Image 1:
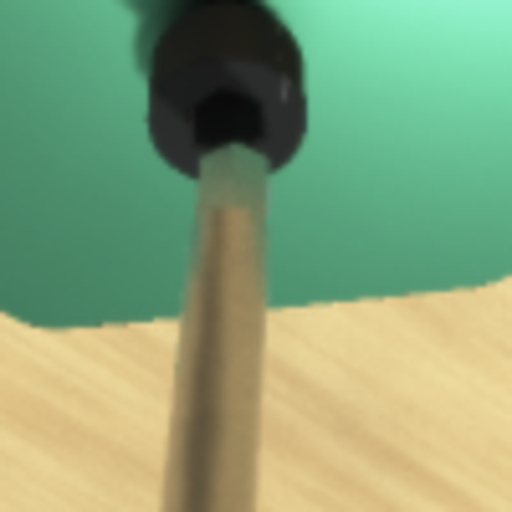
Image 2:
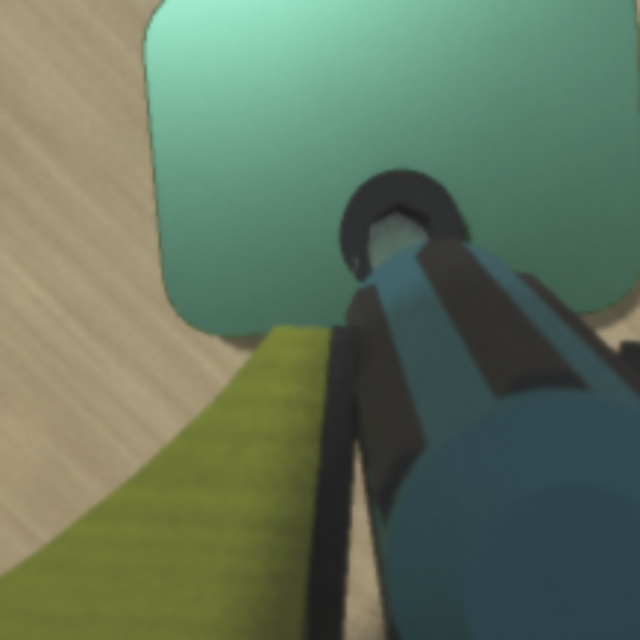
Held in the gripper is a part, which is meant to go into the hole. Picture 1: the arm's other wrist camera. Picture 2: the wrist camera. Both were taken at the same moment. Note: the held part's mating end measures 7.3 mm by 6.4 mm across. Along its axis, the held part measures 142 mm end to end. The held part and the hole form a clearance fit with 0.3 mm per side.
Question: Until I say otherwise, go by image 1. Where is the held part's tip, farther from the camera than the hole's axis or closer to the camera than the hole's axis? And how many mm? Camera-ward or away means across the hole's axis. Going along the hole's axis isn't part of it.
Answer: 0.1 mm farther

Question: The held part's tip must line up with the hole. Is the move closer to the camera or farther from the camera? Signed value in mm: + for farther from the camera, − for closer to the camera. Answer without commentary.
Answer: -0.1

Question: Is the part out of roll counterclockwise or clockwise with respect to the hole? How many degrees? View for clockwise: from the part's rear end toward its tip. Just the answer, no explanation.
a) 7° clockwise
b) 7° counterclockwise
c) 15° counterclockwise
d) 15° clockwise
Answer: a

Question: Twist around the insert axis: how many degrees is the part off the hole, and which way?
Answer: 7°, clockwise

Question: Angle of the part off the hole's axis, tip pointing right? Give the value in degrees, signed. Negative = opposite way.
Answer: 3

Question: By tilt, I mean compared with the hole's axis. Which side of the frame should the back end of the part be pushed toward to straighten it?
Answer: Right
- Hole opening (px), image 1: [227, 124]
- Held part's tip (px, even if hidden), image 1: [235, 170]
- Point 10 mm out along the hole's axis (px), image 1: [227, 186]
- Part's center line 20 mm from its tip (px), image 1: [223, 312]
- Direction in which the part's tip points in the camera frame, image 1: [0.02, -0.55, 0.84]
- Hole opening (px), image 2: [401, 236]
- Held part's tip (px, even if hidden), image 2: [395, 241]
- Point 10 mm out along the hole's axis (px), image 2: [401, 244]
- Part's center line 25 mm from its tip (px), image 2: [407, 265]
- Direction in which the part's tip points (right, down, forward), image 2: [0.01, -0.19, 0.98]
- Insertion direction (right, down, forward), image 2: [0.06, -0.19, 0.98]
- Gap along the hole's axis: 7.5 mm
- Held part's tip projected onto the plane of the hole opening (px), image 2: [395, 235]
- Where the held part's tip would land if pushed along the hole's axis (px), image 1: [235, 125]
